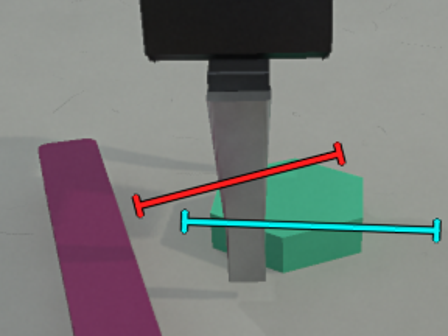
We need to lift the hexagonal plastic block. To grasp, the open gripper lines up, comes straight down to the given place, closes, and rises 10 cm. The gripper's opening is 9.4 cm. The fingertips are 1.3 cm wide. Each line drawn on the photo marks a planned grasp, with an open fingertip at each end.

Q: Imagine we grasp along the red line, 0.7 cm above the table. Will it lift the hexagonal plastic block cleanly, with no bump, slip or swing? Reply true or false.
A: false
